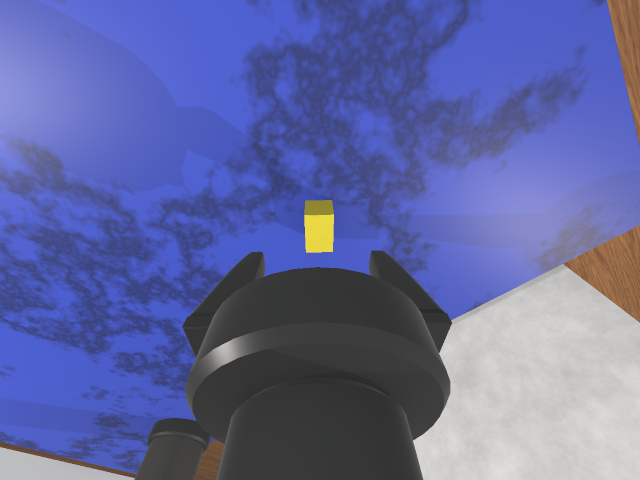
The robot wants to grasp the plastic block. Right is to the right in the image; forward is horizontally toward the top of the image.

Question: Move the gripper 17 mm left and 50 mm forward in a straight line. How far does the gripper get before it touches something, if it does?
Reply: All the way
